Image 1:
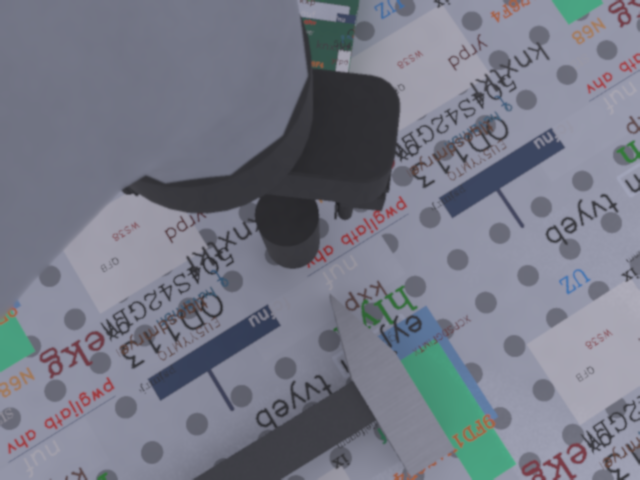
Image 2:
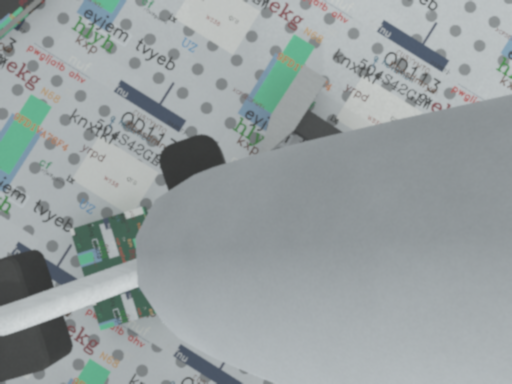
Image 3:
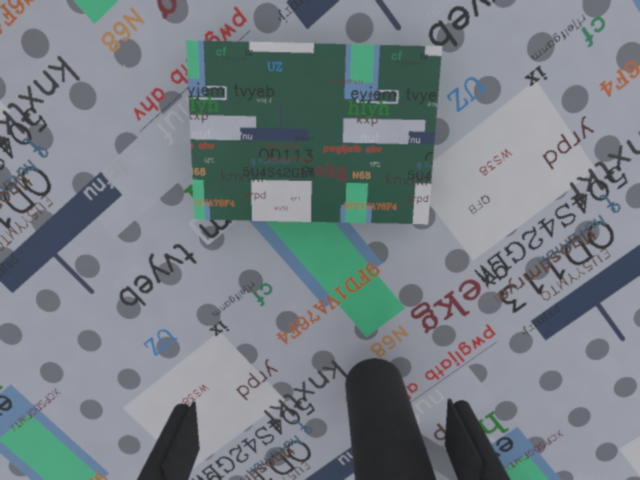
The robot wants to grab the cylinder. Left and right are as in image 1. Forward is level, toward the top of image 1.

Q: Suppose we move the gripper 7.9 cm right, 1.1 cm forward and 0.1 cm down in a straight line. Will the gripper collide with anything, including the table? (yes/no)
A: no
